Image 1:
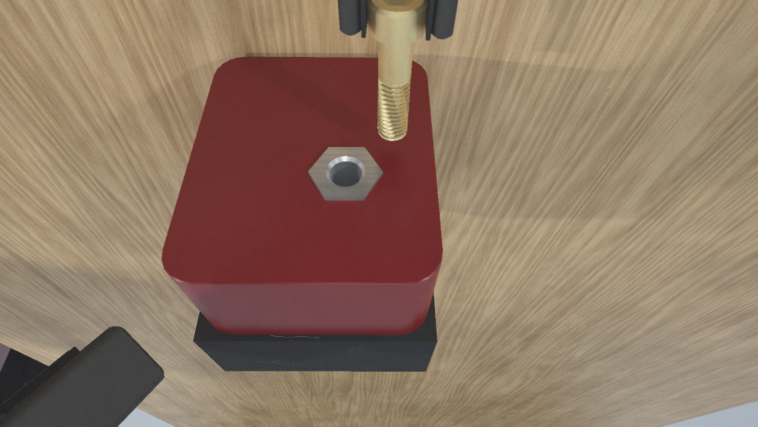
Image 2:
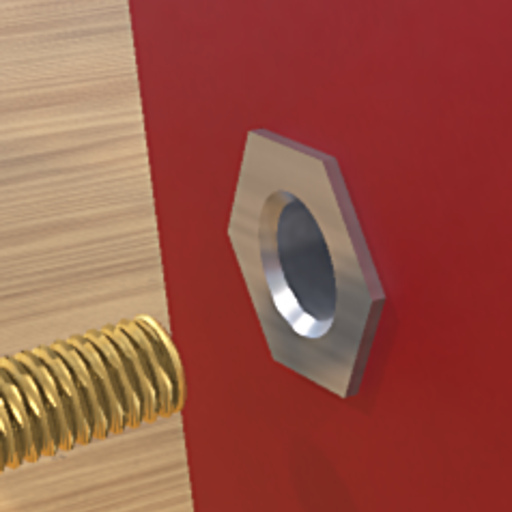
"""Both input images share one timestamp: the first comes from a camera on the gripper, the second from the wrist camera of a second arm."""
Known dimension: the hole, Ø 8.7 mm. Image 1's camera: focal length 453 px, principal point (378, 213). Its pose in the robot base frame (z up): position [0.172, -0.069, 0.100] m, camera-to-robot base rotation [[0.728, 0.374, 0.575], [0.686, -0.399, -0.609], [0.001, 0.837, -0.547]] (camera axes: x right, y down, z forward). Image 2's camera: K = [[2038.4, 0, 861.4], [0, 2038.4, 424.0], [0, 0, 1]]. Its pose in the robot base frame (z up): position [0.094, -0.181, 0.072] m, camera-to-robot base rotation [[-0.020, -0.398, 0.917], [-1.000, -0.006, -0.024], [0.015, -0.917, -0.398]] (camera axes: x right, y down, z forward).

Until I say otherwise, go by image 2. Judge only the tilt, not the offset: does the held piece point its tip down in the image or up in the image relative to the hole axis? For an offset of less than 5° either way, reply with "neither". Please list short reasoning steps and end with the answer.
Tip at (162, 362)
10 mm back along its center line: (32, 405)
If it were straight, that would be at (30, 397)
The difference has a component of 8.2 px down in the image
At about 14.14 px/mm, that's 8.2 / 14.14 = 0.6 mm
Its back end leans asin(0.6 / 10) = 3° that way, so its tip points up in the image
=> neither

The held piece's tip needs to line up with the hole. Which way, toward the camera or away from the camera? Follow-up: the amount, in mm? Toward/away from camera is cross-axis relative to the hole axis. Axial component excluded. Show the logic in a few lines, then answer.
Image 2: tip at (162, 362), hole at (296, 264)
Image 1: tip at (392, 131), hole at (345, 171)
Let g be the gap along the axis, d the offset away from image 2's camera, and s the offset downward in image 2
s ≈ 4.5 mm
In image 2 it looks 11.2 mm out along the axis: 0.9 g + 0.44 d - 0.01 s = 11.2
In image 1 it looks 13.4 mm across the axis (right is positive): 0.96 d - 0.27 s = 13.4
Solving: g = 5.1 mm, d = 15.2 mm
=> toward, 15.2 mm

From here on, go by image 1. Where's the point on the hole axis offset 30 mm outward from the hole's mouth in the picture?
(338, 82)

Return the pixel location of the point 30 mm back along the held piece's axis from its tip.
(396, 27)

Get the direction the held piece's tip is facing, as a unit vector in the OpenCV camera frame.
[-0.01, 0.60, 0.80]

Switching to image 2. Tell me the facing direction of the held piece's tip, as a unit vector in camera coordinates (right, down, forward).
[0.72, -0.32, 0.62]

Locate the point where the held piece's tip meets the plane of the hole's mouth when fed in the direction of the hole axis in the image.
(225, 346)

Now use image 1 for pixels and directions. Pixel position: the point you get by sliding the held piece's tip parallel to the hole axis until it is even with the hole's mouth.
(391, 144)

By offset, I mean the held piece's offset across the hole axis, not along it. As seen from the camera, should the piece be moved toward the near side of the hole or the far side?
near

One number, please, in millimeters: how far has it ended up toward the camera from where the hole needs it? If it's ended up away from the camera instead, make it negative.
-9.5 mm
